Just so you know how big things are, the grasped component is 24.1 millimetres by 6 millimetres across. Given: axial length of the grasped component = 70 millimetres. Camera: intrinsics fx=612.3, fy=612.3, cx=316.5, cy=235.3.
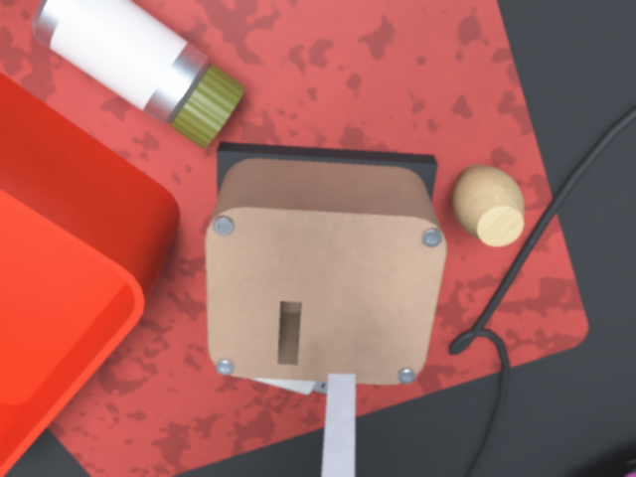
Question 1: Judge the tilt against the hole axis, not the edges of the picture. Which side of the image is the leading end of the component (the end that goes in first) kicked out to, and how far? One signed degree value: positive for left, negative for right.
-4°
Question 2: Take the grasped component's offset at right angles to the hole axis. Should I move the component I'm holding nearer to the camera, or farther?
I should move it farther.
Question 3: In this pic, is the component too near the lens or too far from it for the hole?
Too near
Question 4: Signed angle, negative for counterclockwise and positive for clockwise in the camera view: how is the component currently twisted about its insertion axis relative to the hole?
-5°
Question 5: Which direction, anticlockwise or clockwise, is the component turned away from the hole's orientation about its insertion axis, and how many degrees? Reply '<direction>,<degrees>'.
anticlockwise,5
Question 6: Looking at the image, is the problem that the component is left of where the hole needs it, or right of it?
It's right of it.
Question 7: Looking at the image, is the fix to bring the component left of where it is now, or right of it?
The fix is to bring it left.
